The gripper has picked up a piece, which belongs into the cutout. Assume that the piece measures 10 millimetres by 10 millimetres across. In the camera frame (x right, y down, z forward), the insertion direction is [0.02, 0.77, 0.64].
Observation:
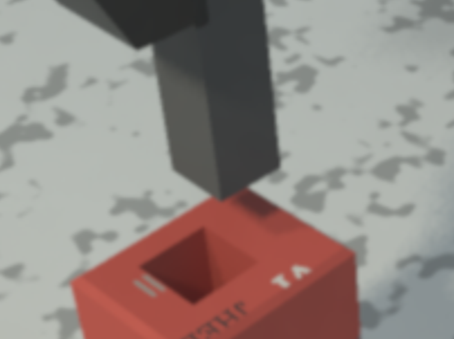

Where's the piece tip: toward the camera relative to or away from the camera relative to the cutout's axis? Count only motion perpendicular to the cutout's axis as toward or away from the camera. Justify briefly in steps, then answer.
Leading end at (226, 168), cutout at (198, 264)
Gap along the axis ≈ 7.6 mm
Pushed straight in, it lands at (232, 214)
Its miss has a component of 44.2 px away from the camera
Scale that way ≈ 4.86 px/mm
Offset = 44.2 / 4.86 = 9.1 mm
Answer: away
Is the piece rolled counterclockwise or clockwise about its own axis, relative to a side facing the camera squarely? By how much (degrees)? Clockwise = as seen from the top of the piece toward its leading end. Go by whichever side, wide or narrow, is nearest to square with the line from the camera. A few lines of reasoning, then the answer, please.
Across its leading end, its midline runs from (196, 186) to (256, 152)
Square to the camera, that would run from (187, 173) to (265, 163)
So it's rolled about 35° counterclockwise
Answer: counterclockwise, 35°
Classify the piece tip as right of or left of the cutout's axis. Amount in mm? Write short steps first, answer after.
Leading end at (226, 168), cutout at (198, 264)
Gap along the axis ≈ 7.6 mm
Pushed straight in, it lands at (232, 214)
Its miss has a component of 41.0 px right
Scale that way ≈ 7.78 px/mm
Offset = 41.0 / 7.78 = 5.3 mm
Answer: right, 5.3 mm
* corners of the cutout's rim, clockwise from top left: (137, 266), (203, 226), (259, 262), (193, 305)
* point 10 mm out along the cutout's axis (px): (188, 202)
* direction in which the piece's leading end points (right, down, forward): [0.02, 0.77, 0.64]
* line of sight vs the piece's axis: 54°
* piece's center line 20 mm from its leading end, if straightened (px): (208, 34)
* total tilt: 0°
